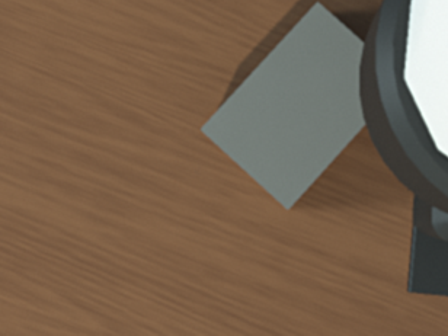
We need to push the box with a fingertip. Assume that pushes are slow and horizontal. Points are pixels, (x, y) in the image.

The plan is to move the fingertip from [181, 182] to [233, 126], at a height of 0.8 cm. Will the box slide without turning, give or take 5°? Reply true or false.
false
